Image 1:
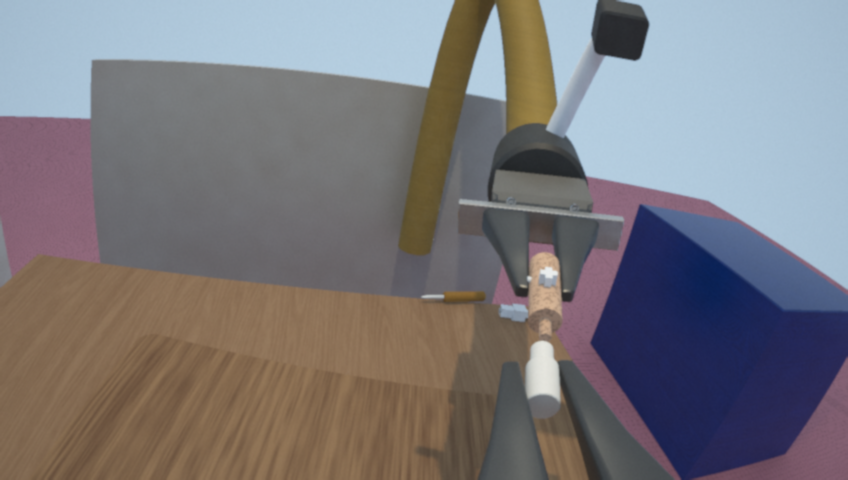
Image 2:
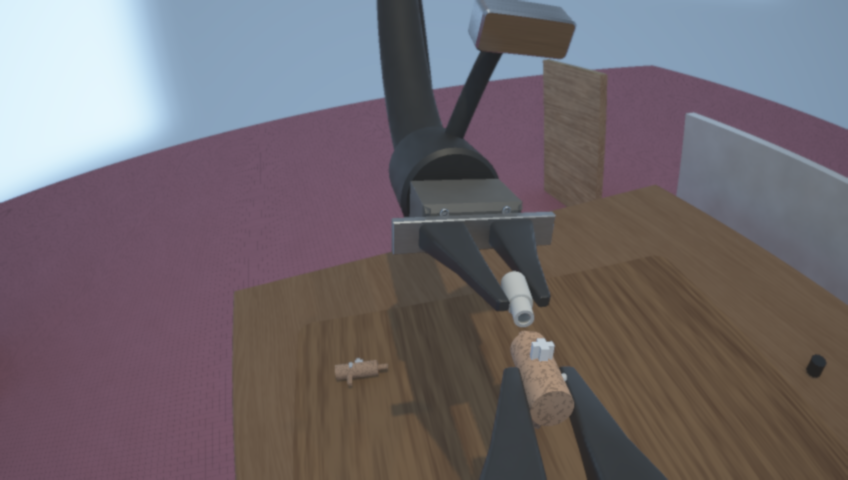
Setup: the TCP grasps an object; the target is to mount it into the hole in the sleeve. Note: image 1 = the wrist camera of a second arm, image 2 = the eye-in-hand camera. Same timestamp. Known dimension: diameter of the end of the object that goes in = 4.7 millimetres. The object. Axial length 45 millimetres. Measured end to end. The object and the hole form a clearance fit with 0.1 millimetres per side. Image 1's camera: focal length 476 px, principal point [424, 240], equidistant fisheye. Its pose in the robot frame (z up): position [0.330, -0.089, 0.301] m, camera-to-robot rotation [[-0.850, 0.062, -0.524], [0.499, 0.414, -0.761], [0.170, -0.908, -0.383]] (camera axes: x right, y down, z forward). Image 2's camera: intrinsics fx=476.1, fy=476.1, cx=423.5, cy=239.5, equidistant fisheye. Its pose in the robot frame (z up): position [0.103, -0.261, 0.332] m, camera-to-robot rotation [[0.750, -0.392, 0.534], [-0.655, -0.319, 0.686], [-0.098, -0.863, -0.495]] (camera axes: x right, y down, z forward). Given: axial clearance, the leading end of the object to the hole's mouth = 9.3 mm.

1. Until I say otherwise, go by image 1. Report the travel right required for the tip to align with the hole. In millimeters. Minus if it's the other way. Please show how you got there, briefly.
Tip at [545, 338], hole at [541, 350]
Gap along the axis ≈ 9.3 mm
Pushed straight in, it lands at [545, 353]
Its miss has a component of 3.7 px right
Scale that way ≈ 2.87 px/mm
Offset = 3.7 / 2.87 = 1.3 mm
Final answer: -1.3
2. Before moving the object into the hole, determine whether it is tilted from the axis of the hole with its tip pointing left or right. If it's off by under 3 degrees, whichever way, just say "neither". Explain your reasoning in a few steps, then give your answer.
Tip at [545, 338]
30 mm back along its center line: [544, 286]
If it were straight, that would be at [543, 295]
The difference has a component of 1.6 px right
At about 2.4 px/mm, that's 1.6 / 2.4 = 0.7 mm
Its back end leans asin(0.7 / 30) = 1° that way, so its tip points left
Final answer: neither
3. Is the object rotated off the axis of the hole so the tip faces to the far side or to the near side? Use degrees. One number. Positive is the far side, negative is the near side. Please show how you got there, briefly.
Tip at [545, 338]
30 mm back along its center line: [544, 286]
If it were straight, that would be at [543, 295]
The difference has a component of 9.0 px to the near side
At about 2.08 px/mm, that's 9.0 / 2.08 = 4.3 mm
Its back end leans asin(4.3 / 30) = 8° that way, so its tip points to the far side
Final answer: 8
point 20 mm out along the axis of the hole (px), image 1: [541, 318]
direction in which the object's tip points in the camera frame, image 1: [-0.19, 0.55, -0.82]
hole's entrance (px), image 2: [524, 318]
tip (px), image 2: [523, 335]
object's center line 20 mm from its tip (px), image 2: [535, 364]
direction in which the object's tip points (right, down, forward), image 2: [0.00, -0.30, 0.95]
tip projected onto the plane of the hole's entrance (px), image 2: [519, 321]
